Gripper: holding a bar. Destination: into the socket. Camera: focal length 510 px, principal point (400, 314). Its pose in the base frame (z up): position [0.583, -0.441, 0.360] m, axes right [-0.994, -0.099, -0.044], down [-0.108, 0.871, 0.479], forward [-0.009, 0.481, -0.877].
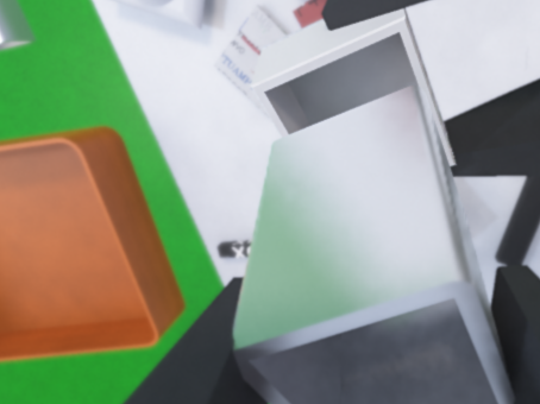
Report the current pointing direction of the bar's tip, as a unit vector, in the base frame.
[0.14, -0.29, -0.95]
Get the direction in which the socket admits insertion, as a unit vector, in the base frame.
[0.14, -0.29, -0.95]
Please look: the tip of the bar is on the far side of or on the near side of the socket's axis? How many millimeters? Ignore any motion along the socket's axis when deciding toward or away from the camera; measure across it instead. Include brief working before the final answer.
Tip at (373, 182), socket at (360, 128)
Gap along the axis ≈ 20.6 mm
Pushed straight in, it lands at (370, 133)
Its miss has a component of 4.8 px to the far side
Scale that way ≈ 4.27 px/mm
Offset = 4.8 / 4.27 = 1.1 mm
So: far side, 1.1 mm
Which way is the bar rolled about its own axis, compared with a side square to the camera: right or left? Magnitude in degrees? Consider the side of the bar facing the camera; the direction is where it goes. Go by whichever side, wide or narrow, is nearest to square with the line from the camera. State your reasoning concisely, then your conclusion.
Across its tip, its midline runs from (304, 208) to (446, 156)
Square to the camera, that would run from (296, 187) to (449, 178)
So it's rolled about 19° left
So: left, 19°
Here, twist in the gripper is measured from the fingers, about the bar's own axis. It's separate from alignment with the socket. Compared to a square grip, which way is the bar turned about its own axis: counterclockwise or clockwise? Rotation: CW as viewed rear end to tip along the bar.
counterclockwise
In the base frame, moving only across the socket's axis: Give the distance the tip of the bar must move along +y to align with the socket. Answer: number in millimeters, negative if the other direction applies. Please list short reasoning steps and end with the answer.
Move right ≈ -2.1 mm, along [-0.99, -0.12, -0.11]
Move to the far side ≈ -1.1 mm, along [-0.08, 0.95, -0.30]
y: -2.1 × -0.12 + -1.1 × 0.95 = -0.8 mm
So: -0.8
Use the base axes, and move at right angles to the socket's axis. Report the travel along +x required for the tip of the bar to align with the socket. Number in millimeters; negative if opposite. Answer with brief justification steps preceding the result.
Move right ≈ -2.1 mm, along [-0.99, -0.12, -0.11]
Move to the far side ≈ -1.1 mm, along [-0.08, 0.95, -0.30]
x: -2.1 × -0.99 + -1.1 × -0.08 = 2.2 mm
So: +2.2
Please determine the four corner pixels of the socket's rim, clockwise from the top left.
(263, 91), (399, 31), (445, 161), (329, 204)
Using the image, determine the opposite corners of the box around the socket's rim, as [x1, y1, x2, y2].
[263, 31, 445, 204]
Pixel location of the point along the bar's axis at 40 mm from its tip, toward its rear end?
(383, 334)
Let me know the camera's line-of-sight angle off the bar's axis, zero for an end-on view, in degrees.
32°
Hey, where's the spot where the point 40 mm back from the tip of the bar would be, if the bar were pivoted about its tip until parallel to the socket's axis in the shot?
(383, 334)
